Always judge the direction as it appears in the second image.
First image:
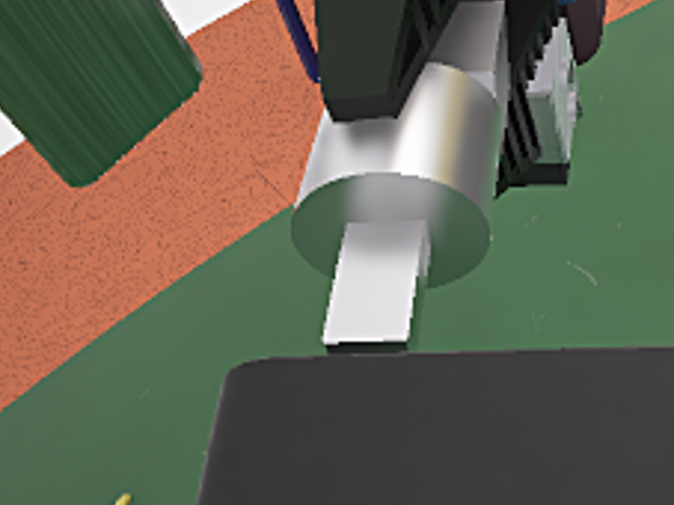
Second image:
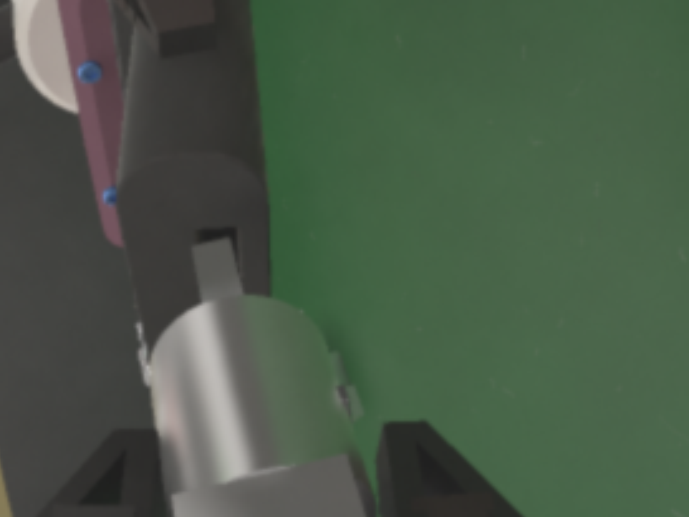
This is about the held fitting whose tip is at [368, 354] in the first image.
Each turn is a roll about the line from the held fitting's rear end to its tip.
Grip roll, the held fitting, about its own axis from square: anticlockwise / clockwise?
anticlockwise
